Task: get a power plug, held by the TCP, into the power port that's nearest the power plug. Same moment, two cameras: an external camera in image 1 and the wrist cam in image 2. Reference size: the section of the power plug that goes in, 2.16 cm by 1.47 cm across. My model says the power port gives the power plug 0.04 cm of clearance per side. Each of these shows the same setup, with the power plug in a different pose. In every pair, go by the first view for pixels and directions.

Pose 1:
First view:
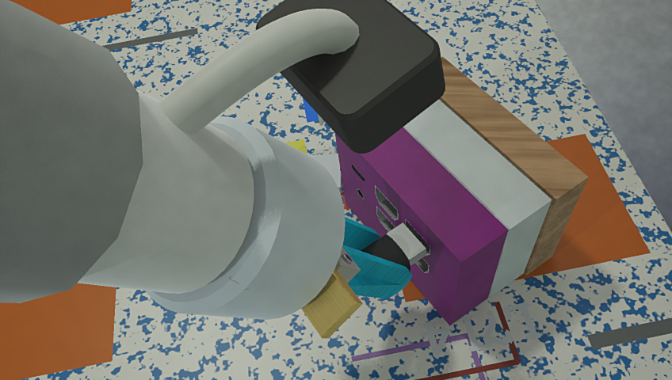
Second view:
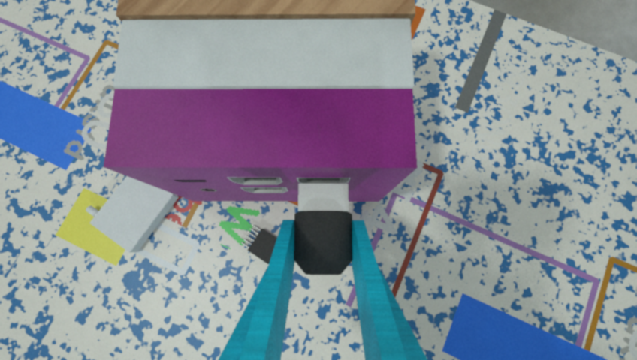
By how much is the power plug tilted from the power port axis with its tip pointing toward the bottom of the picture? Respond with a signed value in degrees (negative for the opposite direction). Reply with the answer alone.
0.0
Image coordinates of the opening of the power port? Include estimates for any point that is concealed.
(417, 239)
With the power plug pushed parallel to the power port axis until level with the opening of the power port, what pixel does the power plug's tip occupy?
(417, 239)
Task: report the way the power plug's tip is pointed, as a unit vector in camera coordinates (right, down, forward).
[0.82, -0.51, 0.25]

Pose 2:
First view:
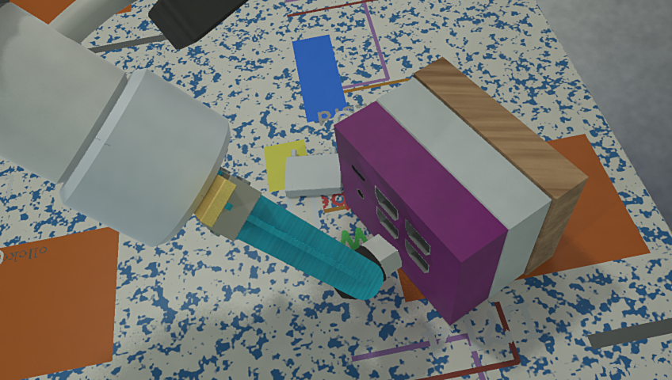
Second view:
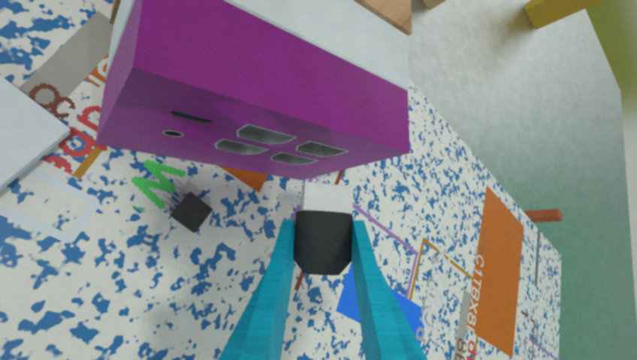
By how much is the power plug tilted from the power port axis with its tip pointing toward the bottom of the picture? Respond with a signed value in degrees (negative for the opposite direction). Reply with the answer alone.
0.6
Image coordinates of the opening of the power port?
(417, 239)
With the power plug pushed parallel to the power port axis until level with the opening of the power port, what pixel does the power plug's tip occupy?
(417, 234)
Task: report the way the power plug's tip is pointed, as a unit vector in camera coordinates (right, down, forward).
[0.83, -0.51, 0.23]

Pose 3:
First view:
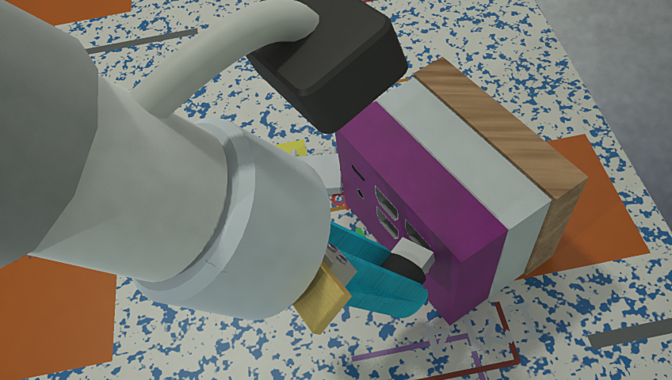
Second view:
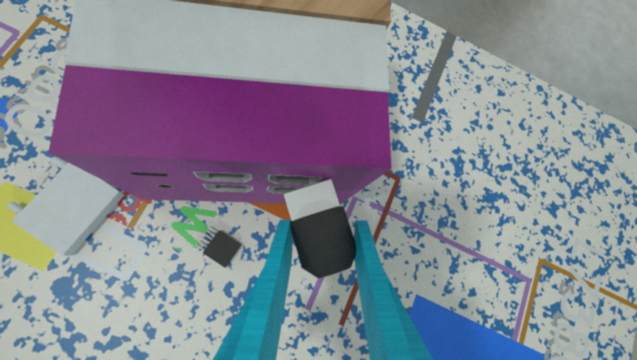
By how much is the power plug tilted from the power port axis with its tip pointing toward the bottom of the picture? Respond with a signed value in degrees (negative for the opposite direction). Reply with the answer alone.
-16.7
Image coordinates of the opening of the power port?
(417, 239)
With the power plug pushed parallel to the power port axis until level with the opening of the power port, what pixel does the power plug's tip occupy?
(424, 248)
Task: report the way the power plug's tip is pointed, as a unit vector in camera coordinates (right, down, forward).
[0.61, -0.69, 0.39]

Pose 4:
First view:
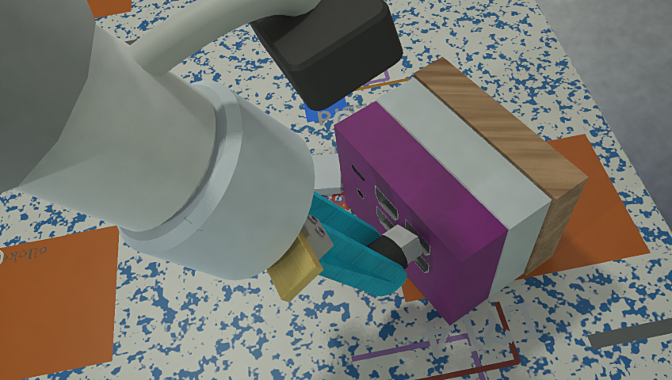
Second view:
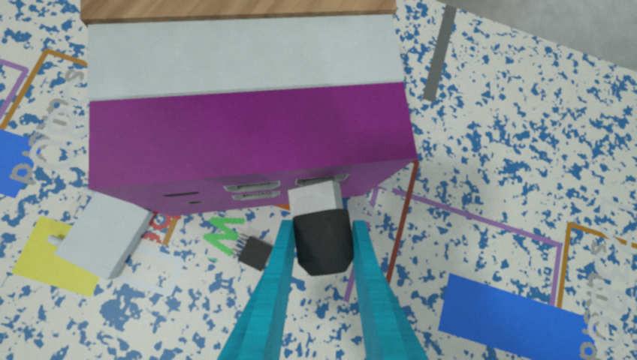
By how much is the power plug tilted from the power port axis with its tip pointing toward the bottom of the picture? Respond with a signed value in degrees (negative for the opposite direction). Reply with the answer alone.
-0.5
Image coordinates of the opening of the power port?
(417, 239)
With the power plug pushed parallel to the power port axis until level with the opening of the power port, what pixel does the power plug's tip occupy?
(414, 237)
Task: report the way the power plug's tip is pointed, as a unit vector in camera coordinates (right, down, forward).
[0.82, -0.51, 0.26]

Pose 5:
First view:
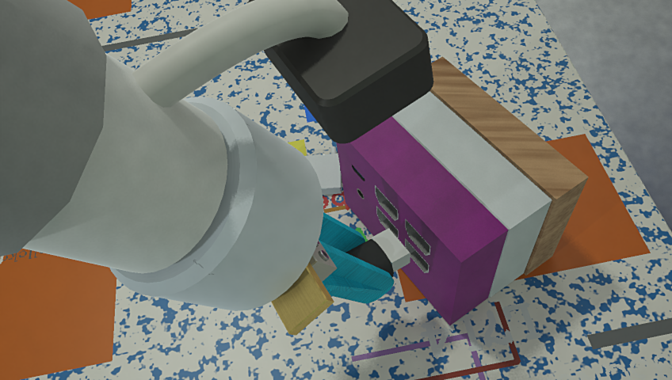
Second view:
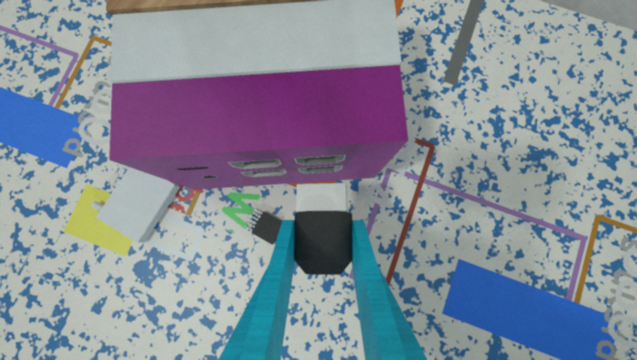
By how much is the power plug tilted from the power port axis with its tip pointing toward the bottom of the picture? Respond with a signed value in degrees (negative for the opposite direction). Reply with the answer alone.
4.7
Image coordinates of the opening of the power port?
(417, 239)
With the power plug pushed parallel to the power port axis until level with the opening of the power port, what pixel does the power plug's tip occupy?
(418, 235)
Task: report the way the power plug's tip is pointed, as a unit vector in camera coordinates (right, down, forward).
[0.86, -0.43, 0.26]
